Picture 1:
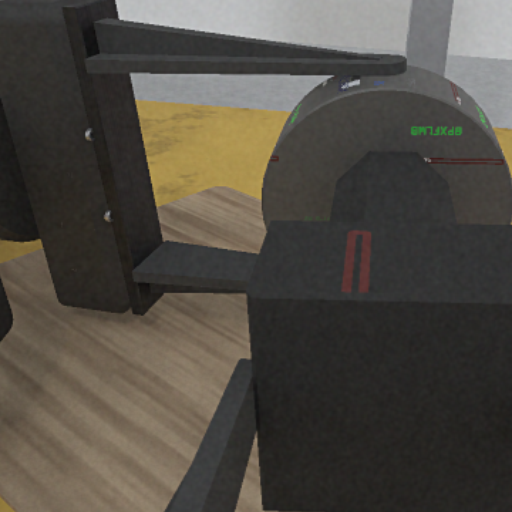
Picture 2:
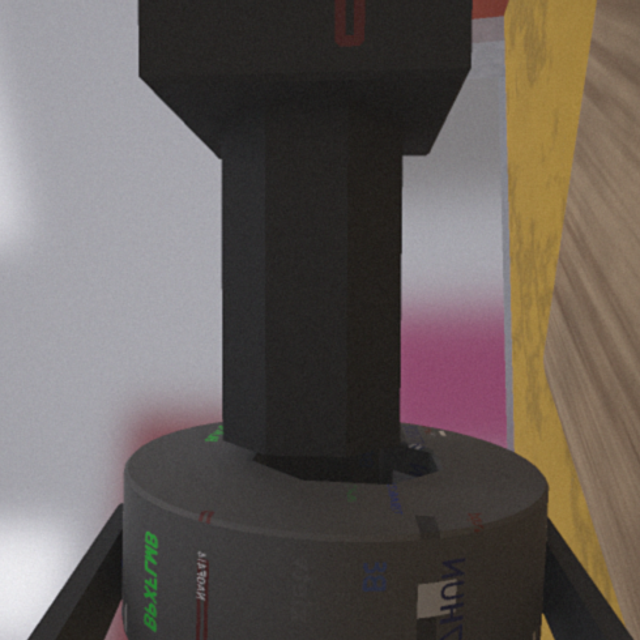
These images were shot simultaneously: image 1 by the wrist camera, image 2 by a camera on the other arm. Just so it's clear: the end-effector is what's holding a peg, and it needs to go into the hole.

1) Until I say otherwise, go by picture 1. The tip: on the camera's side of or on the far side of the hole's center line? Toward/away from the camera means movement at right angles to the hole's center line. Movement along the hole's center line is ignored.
Camera's side

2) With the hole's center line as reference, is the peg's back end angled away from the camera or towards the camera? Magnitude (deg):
Towards, 1.6°
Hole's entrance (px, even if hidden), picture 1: (391, 216)
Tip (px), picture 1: (391, 202)
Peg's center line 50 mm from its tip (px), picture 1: (393, 292)
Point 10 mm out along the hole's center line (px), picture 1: (391, 232)
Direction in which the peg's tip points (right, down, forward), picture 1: [0.03, -0.38, 0.93]
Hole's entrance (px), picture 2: (347, 454)
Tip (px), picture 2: (313, 434)
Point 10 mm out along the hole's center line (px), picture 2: (348, 406)
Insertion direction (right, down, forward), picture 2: [-0.03, 1.00, 0.05]
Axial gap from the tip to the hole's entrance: 3.9 mm
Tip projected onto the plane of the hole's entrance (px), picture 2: (312, 452)
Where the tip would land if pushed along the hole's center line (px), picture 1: (391, 197)
